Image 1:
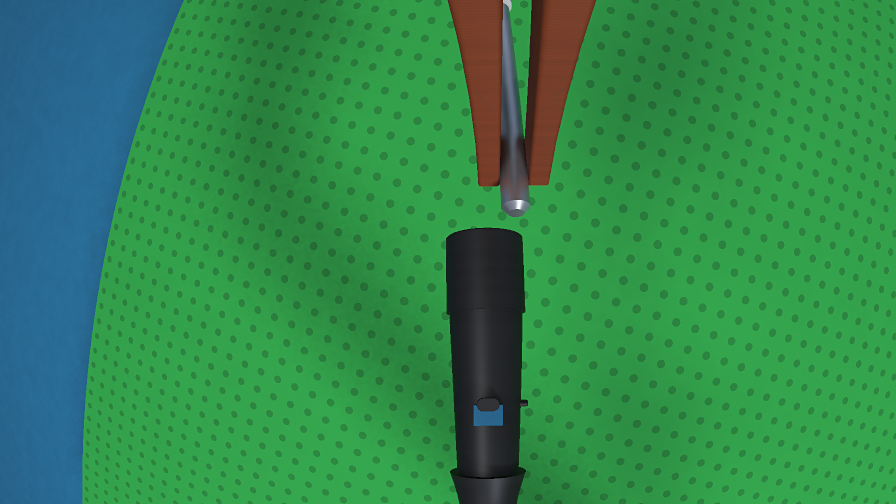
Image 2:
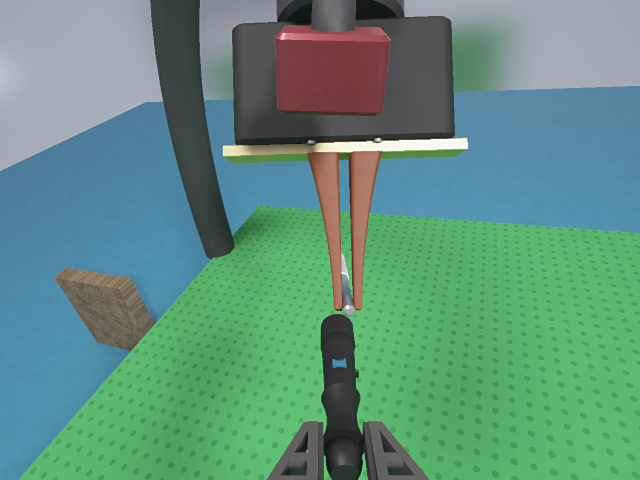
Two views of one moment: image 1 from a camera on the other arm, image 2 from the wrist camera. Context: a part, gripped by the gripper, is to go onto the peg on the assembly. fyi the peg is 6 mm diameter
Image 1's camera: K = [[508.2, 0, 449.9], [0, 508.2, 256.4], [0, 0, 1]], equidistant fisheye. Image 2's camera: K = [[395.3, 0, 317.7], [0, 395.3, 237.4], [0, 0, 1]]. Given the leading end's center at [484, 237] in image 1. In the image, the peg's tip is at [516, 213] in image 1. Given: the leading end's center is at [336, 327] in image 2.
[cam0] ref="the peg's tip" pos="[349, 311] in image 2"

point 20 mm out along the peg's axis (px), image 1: [522, 307]
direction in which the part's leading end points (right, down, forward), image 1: [-0.01, -0.97, 0.22]
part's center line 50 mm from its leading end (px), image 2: [340, 400]
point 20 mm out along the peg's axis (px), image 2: [351, 327]
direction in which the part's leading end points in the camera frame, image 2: [0.01, -0.36, 0.93]
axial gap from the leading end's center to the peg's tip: 1.7 mm
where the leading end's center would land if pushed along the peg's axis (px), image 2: [336, 326]
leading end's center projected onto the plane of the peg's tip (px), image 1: [484, 230]

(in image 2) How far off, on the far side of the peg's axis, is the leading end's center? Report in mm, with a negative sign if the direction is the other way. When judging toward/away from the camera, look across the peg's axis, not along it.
6.8

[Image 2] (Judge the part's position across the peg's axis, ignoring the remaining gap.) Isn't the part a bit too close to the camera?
No

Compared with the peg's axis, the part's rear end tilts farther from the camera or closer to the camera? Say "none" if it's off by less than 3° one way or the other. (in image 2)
farther

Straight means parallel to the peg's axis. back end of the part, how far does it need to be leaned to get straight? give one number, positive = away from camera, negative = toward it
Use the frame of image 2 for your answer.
-11°

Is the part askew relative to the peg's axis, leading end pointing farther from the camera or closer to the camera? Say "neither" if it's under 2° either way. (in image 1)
closer

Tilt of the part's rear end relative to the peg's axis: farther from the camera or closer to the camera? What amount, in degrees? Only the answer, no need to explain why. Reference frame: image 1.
farther, 12°
